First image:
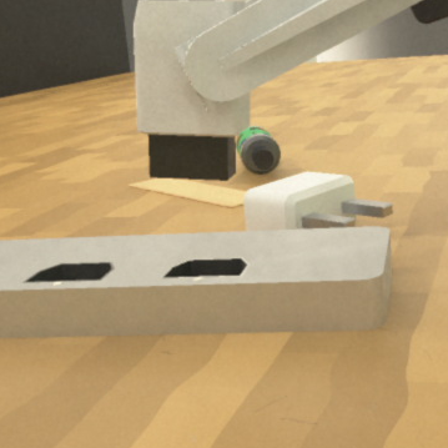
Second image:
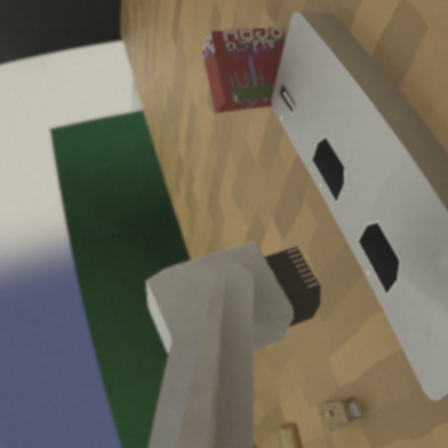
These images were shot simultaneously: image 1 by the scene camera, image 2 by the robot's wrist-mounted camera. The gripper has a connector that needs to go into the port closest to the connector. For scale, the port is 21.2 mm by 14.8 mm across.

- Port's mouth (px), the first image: [208, 267]
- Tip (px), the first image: [196, 173]
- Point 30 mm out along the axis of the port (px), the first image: [197, 160]
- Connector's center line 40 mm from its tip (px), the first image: [193, 19]
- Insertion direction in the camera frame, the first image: [0.07, 0.98, 0.20]
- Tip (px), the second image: [303, 278]
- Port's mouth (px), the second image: [380, 254]
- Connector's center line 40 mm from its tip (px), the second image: [177, 322]
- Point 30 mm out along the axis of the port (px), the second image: [295, 275]
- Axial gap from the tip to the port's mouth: 26.8 mm
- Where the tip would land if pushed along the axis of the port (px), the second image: [377, 259]
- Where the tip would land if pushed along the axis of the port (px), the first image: [206, 271]
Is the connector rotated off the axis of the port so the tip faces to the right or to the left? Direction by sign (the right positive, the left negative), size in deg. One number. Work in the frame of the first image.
-5
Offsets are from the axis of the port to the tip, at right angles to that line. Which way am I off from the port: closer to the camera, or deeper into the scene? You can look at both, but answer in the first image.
Closer to the camera.
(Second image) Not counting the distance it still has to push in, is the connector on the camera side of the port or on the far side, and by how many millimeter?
On the far side, 2.3 mm.
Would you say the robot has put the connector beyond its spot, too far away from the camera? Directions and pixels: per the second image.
Yes
